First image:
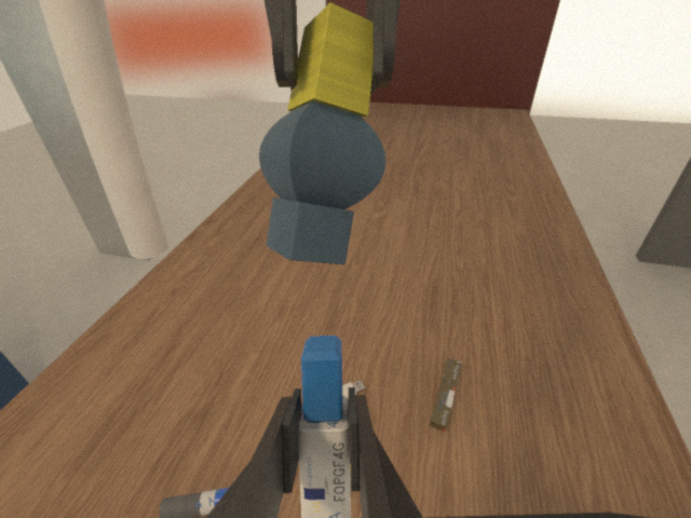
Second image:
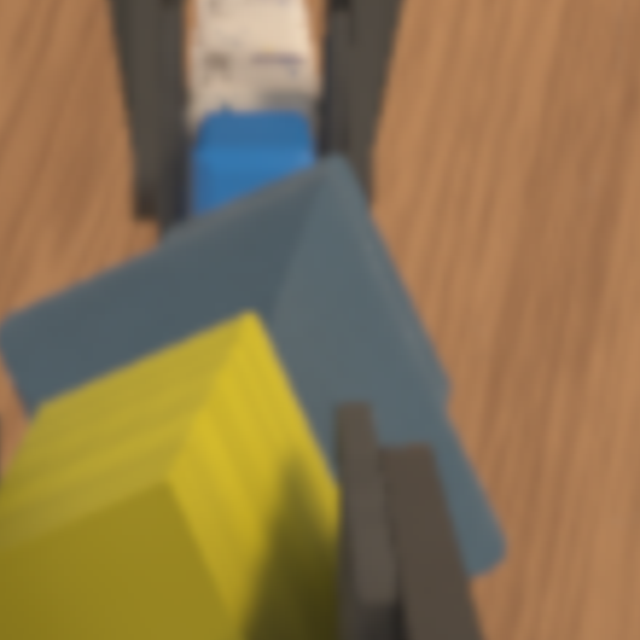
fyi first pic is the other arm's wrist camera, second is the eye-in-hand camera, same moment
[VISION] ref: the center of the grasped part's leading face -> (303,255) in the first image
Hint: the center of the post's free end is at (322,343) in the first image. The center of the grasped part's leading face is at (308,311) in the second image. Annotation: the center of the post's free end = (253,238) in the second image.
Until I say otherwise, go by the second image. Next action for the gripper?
Tilt the grasped part's back end 11° right, pivoting on its leading end. Turn it 27° clockwise, as seen from its back end. Shift the grasped part 5 mm left and 1 mm toward the bottom of the picture. Then guide it straight on.
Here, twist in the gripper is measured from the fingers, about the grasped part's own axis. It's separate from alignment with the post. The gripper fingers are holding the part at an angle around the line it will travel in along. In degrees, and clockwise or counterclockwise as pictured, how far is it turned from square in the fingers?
25 degrees, counterclockwise
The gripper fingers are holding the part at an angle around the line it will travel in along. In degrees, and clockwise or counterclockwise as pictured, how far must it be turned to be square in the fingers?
25 degrees, clockwise
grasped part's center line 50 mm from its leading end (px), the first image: (330,85)
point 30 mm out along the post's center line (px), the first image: (319,251)
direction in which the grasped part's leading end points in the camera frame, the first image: [-0.17, 0.98, 0.14]
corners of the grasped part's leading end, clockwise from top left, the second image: (162,230), (342,149), (457,393), (274,472)
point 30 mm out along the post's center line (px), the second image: (254,330)
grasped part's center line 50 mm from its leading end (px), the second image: (187,555)
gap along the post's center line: 29 mm
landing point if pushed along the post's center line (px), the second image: (299,225)
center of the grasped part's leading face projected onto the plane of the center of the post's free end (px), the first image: (307,345)
